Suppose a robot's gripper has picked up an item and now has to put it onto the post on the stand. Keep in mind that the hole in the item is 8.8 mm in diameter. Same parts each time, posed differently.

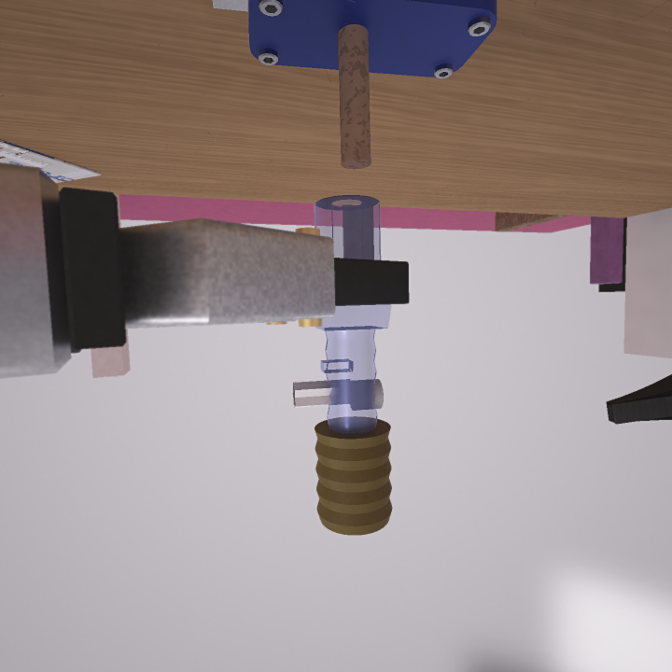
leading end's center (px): (346, 203)
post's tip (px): (356, 164)

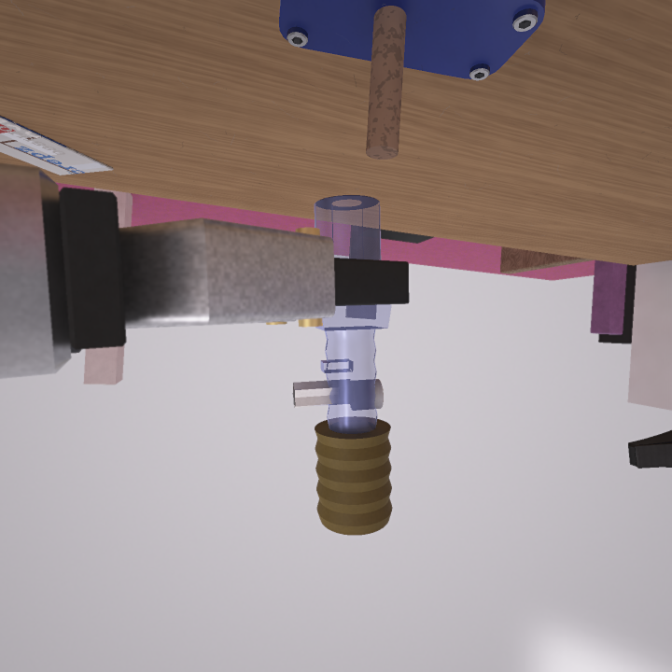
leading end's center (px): (346, 203)
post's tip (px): (381, 153)

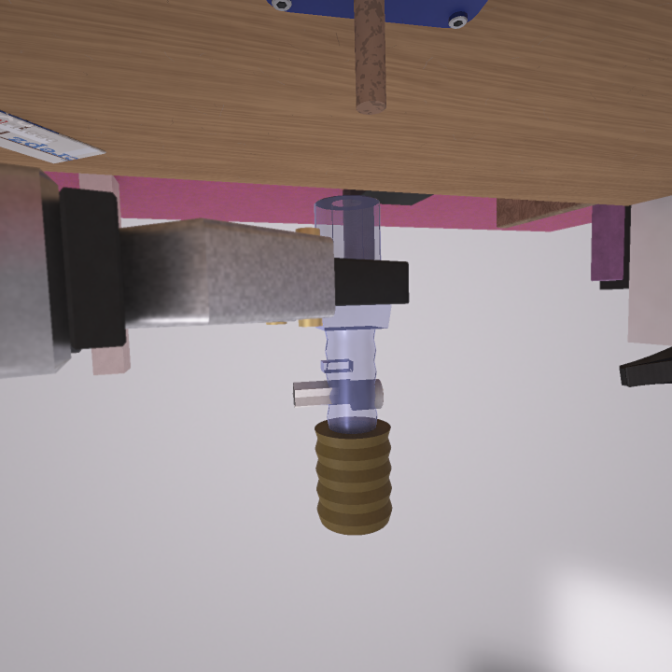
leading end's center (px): (346, 203)
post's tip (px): (371, 107)

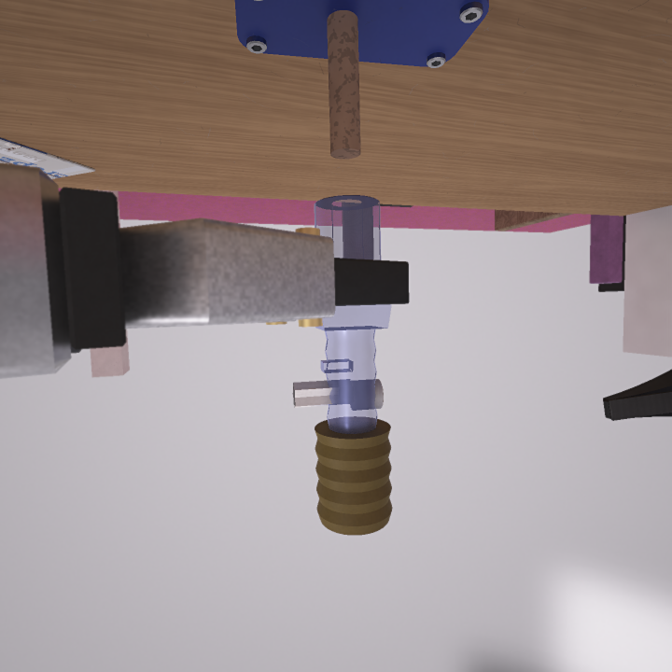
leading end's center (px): (346, 203)
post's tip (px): (345, 153)

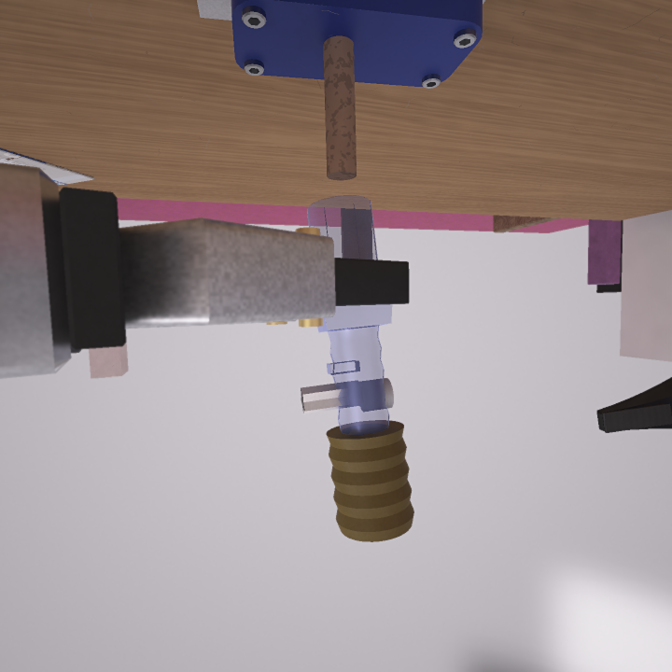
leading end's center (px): (338, 206)
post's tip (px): (341, 176)

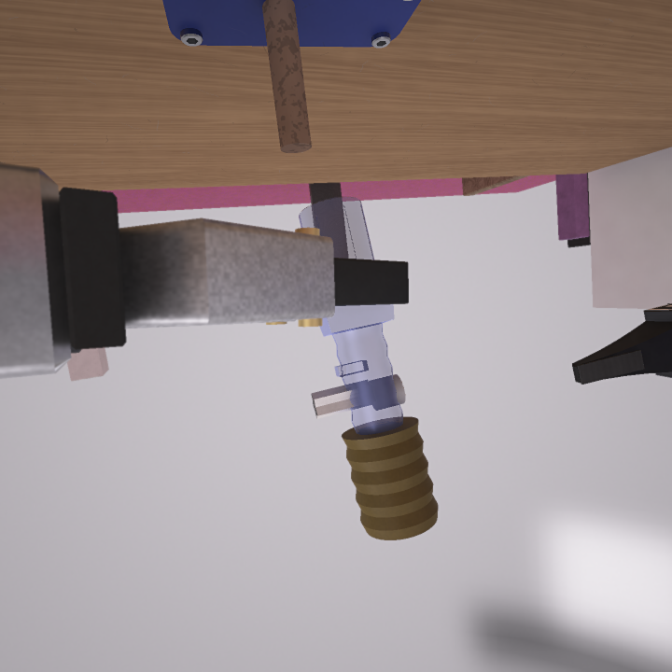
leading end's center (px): (329, 209)
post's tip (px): (296, 148)

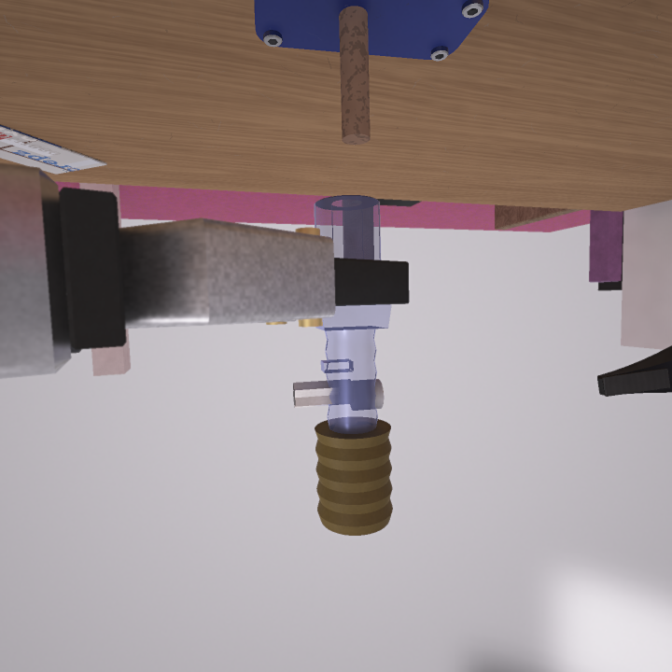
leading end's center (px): (346, 203)
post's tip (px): (356, 139)

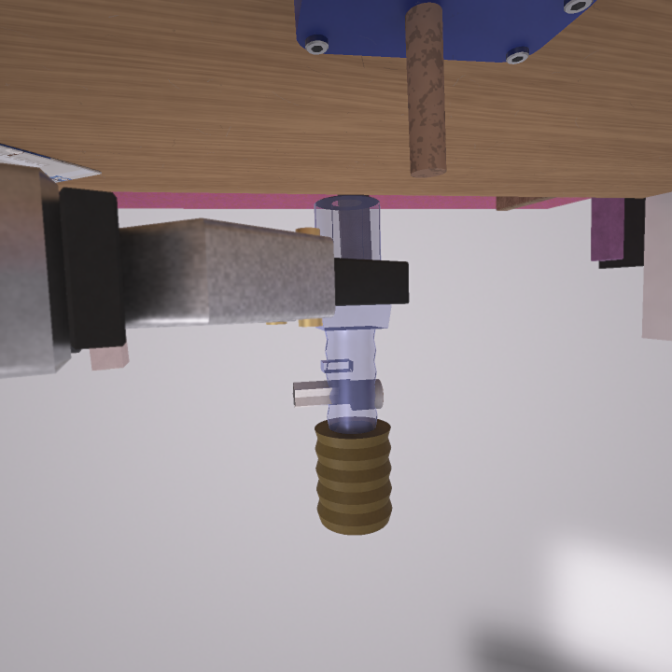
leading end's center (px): (346, 203)
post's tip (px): (428, 173)
